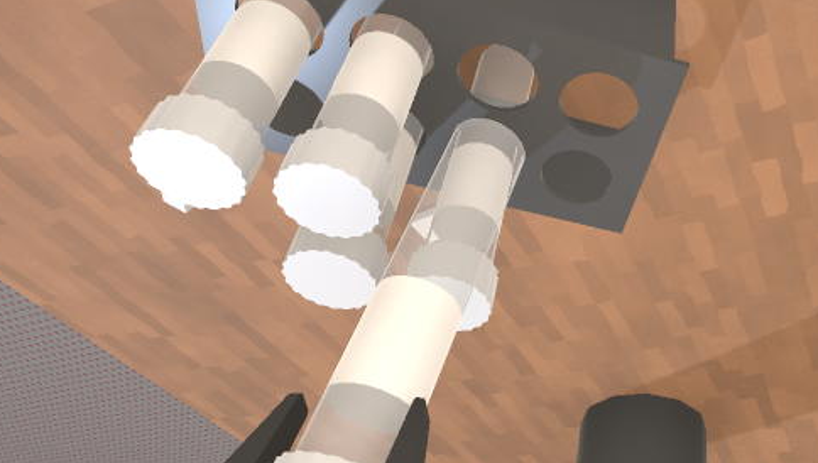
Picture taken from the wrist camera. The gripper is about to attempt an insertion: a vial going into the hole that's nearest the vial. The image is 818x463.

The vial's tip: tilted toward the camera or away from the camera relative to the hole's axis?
Toward
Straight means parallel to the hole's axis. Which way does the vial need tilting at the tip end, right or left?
Left
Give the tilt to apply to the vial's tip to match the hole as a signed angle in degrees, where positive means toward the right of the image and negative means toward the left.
-7°
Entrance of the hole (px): (497, 79)
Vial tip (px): (490, 145)
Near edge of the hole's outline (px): (506, 46)
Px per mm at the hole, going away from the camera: 3.0
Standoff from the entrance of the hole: 27 mm
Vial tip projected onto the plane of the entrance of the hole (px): (506, 79)
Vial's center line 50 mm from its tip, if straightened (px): (450, 300)
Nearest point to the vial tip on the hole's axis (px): (480, 144)
